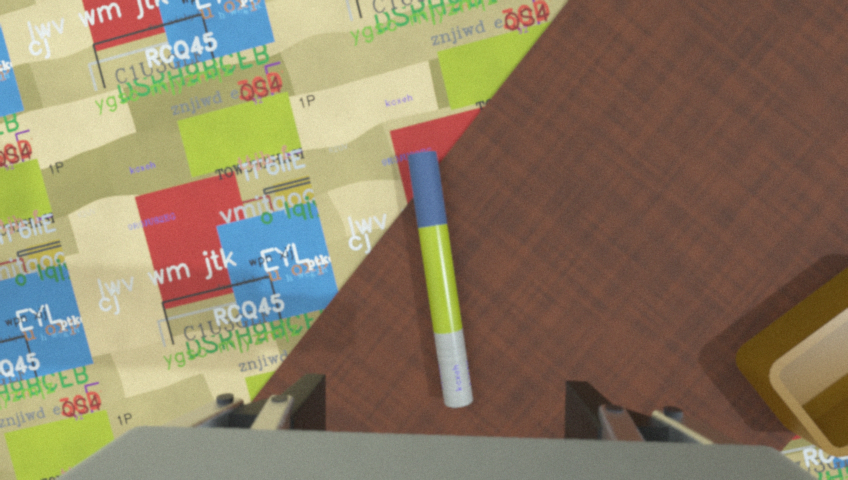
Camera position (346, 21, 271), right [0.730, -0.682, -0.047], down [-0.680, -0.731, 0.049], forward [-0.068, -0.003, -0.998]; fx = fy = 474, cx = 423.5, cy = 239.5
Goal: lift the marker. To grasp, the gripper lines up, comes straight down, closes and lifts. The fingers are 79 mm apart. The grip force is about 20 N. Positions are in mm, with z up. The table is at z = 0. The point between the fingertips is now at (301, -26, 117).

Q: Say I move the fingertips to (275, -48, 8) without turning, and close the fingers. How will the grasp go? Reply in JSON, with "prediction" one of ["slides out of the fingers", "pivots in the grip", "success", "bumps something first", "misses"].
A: {"prediction": "success"}

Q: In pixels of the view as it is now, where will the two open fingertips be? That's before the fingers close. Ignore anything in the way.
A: (368, 389) and (508, 393)

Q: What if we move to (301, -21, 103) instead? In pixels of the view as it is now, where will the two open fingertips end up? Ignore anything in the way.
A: (326, 383) and (545, 389)

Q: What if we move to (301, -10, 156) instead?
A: (242, 423) and (558, 433)

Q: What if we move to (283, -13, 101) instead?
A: (278, 398) and (493, 404)

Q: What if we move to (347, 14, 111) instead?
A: (346, 227) and (581, 230)

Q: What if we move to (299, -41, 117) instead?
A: (351, 445) and (590, 453)

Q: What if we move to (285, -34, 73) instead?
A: (337, 405) and (522, 411)

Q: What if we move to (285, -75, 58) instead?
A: (407, 457) and (580, 463)
